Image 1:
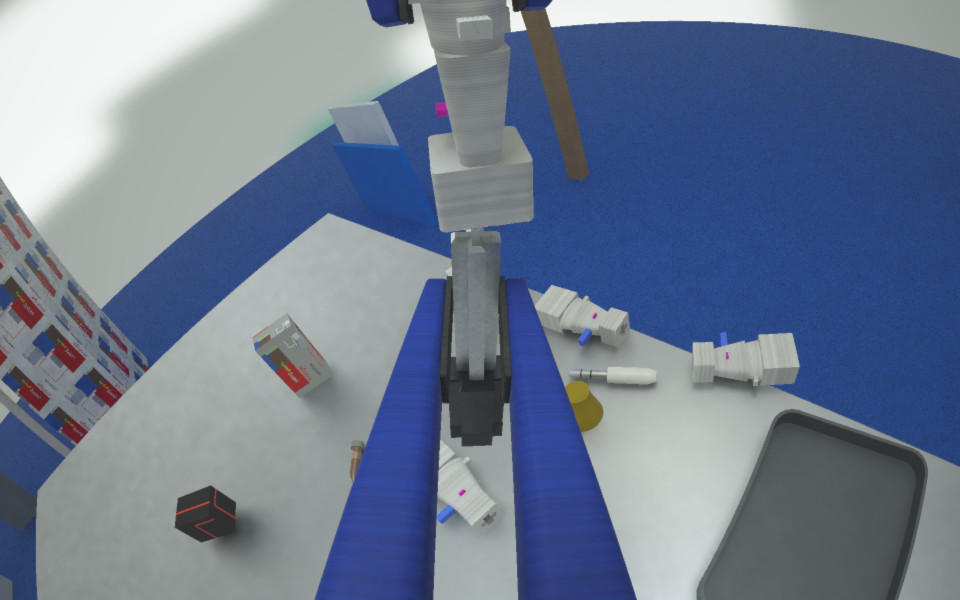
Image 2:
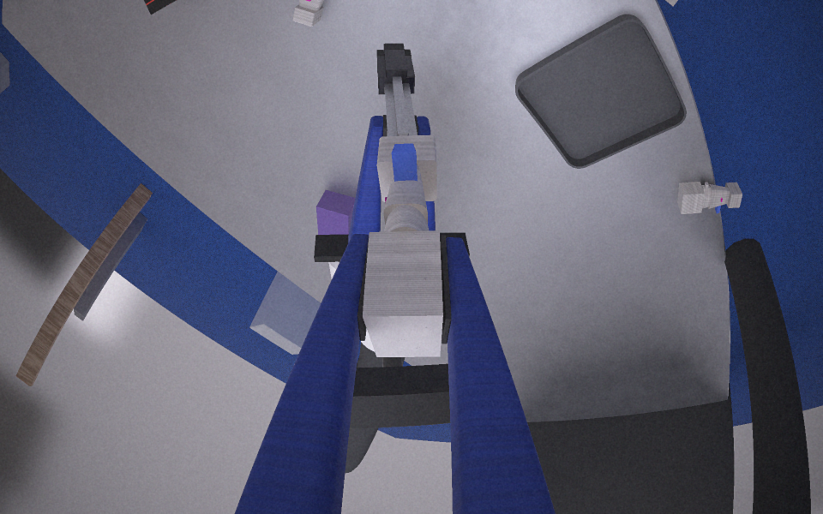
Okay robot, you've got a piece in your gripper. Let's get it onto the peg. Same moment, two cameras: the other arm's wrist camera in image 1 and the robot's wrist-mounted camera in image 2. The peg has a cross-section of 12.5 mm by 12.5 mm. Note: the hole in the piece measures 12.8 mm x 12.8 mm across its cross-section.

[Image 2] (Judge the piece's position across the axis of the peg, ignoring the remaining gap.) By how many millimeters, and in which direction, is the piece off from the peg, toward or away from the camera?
1 mm toward the camera
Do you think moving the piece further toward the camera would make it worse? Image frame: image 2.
Yes
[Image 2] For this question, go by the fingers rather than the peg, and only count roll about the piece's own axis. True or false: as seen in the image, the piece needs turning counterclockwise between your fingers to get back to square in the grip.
False
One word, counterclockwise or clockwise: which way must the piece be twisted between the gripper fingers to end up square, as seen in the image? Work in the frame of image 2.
clockwise
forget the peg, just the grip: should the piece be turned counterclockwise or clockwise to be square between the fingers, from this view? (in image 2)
clockwise
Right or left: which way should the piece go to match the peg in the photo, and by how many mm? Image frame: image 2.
Left, 2 mm
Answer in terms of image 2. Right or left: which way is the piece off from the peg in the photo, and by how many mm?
Right, 2 mm
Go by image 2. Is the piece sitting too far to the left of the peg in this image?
No
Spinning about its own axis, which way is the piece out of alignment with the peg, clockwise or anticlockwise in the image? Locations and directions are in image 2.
It's out anticlockwise.
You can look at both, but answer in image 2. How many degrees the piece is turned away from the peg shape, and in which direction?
4° counterclockwise
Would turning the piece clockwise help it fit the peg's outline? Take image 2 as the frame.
Yes.
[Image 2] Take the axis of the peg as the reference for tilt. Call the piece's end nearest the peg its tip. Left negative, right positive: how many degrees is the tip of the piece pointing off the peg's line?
5°
